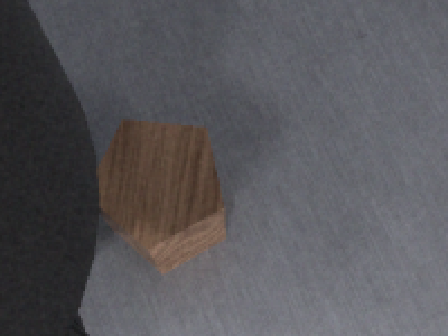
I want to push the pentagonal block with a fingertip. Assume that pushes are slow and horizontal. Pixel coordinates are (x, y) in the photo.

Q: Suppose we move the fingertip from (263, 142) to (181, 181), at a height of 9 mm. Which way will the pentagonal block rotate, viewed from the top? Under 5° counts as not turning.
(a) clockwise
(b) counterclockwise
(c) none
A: b
